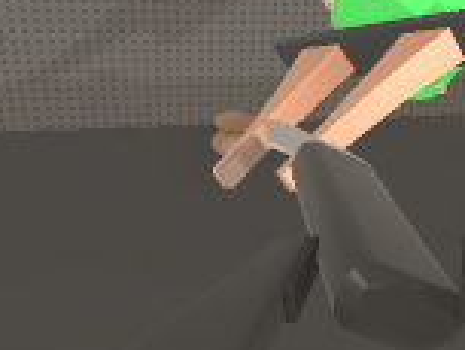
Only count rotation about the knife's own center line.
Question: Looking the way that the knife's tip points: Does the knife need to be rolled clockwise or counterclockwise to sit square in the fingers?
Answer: counterclockwise
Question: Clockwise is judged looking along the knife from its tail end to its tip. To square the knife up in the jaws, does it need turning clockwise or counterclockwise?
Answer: counterclockwise
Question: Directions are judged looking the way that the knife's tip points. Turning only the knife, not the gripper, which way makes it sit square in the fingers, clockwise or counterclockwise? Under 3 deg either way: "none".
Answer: counterclockwise
